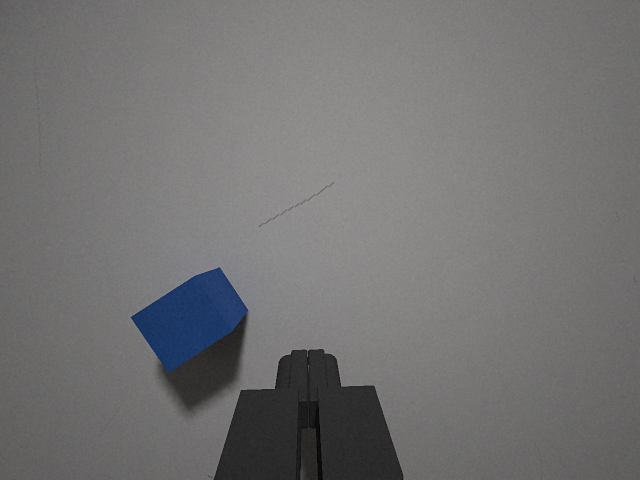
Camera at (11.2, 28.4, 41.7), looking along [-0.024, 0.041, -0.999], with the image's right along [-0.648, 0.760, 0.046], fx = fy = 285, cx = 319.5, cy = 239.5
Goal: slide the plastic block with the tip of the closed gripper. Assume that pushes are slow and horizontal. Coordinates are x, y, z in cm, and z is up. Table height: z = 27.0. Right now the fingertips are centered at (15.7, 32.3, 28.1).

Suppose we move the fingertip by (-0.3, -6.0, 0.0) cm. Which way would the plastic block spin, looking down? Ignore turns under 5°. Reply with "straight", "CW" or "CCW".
CCW

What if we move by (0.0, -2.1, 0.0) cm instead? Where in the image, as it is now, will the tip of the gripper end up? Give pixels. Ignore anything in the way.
(275, 334)

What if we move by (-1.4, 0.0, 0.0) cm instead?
(327, 338)

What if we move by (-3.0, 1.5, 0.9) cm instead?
(376, 340)
